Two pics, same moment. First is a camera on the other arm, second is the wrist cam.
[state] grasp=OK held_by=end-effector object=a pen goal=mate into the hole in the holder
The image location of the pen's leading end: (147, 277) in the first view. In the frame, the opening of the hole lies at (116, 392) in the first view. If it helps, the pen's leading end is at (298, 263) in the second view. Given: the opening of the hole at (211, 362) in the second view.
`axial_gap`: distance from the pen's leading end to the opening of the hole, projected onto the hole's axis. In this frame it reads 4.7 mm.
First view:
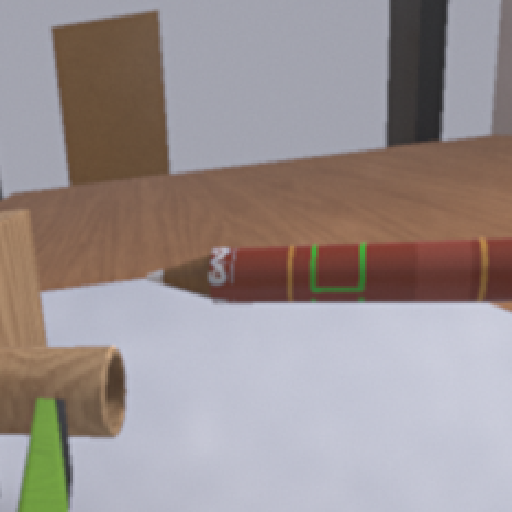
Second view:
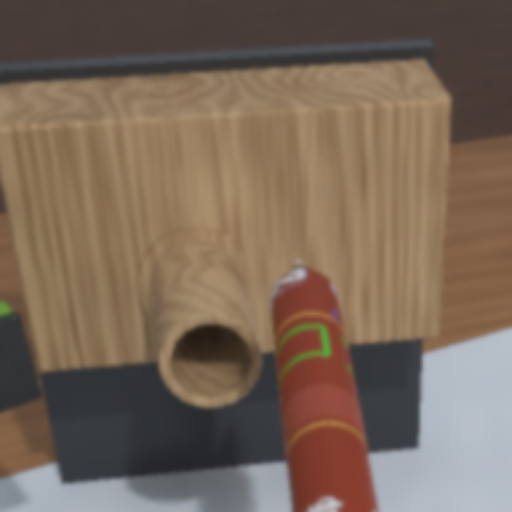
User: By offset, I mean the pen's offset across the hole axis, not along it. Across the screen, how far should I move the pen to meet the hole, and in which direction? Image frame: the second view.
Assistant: 19 mm to the left
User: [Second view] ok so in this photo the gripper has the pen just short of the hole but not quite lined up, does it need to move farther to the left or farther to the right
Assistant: farther to the left
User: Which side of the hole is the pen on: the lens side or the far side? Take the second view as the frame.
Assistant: the lens side
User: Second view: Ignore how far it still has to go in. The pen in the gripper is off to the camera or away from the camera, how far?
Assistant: To the camera, 16 mm.
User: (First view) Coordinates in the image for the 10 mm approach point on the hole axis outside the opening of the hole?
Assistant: (166, 392)
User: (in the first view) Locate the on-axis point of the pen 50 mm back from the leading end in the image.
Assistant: (425, 272)
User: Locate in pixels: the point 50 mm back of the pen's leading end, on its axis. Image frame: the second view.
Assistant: (322, 425)
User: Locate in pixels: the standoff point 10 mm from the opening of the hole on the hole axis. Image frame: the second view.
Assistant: (216, 391)
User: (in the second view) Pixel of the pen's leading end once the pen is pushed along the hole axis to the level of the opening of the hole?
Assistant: (294, 251)
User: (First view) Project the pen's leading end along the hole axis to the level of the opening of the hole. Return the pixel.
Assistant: (125, 278)
